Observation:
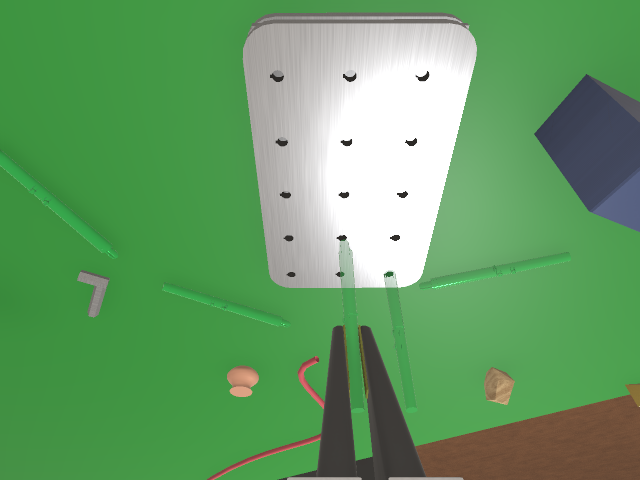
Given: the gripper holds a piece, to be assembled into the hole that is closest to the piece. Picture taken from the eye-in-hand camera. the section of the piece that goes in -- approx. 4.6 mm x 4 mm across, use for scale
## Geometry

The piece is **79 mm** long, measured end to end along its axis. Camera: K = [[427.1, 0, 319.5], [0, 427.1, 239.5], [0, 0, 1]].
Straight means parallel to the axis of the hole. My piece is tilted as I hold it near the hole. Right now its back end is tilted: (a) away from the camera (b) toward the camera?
a
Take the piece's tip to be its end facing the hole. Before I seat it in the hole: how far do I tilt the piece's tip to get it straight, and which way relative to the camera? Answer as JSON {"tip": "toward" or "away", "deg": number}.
{"tip": "away", "deg": 5}
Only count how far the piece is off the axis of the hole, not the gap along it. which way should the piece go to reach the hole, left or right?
left
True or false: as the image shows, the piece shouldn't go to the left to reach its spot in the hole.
False
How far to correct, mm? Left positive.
0.9 mm
